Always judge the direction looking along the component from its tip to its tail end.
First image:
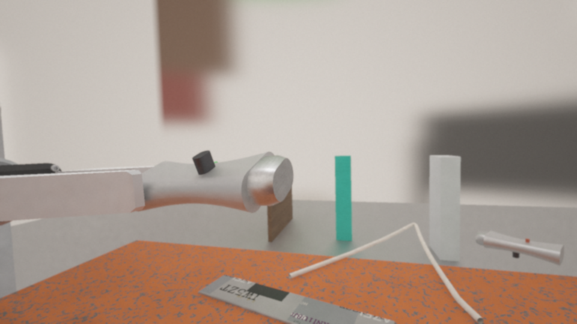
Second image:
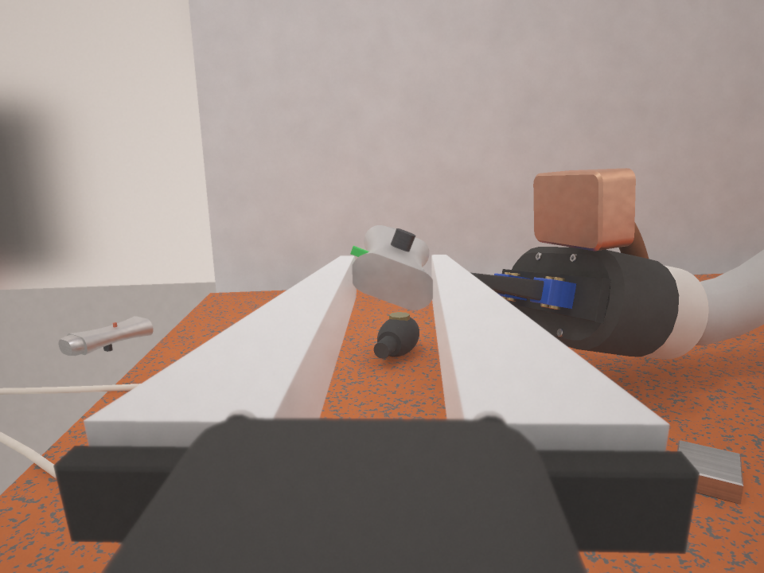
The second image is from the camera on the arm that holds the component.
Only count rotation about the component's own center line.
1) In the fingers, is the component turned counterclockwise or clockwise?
counterclockwise
